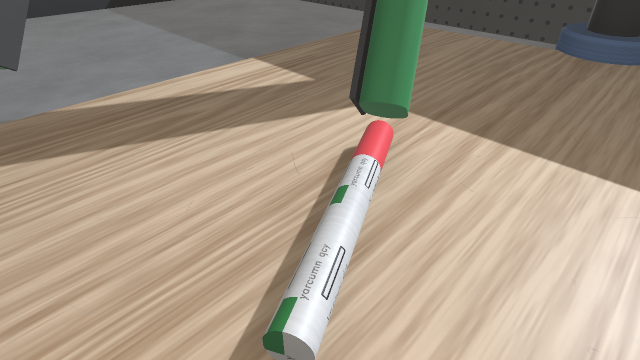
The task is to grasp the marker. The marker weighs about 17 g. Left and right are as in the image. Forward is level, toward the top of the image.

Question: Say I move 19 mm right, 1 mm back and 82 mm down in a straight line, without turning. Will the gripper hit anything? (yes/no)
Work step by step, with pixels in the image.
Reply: Path of the gripper's tip: (146, 82) to (254, 297)
Height above the table: 74 mm to -7 mm
After 73 mm, a finger hits the table at (121, 239).
Answer: yes
